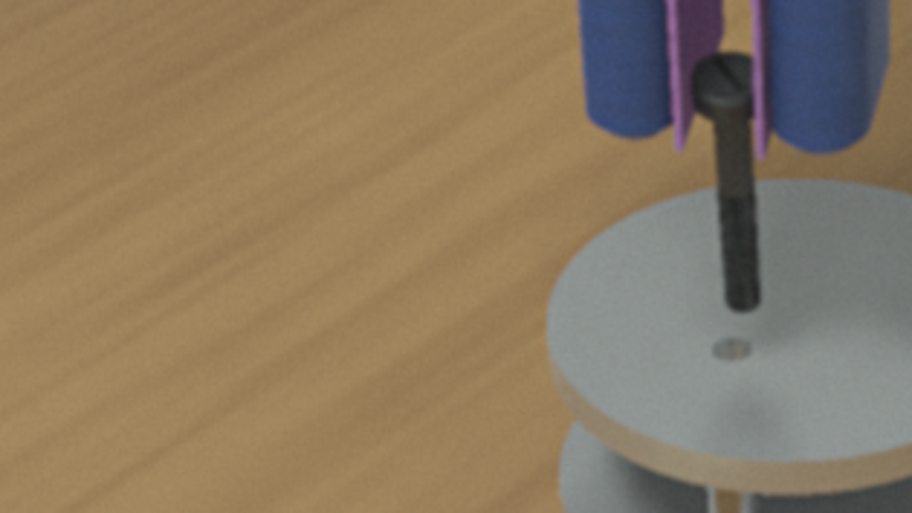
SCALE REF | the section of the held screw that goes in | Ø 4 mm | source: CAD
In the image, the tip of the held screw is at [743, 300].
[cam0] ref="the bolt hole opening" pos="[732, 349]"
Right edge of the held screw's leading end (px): [762, 299]
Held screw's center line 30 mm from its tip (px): [729, 88]
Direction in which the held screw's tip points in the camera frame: [-0.02, 0.59, 0.80]
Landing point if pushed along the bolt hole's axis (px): [745, 356]
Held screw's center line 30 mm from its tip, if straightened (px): [733, 46]

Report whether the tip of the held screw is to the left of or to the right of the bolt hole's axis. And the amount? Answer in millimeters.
Right, 1.4 mm

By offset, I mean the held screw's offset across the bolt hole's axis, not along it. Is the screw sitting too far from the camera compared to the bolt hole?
No

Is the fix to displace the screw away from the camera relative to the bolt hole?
Yes

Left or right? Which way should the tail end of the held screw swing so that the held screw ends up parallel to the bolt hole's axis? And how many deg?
Right, 1°

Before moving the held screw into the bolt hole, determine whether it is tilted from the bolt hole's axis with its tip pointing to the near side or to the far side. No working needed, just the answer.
Far side

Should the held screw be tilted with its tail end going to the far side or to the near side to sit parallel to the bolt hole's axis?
Far side
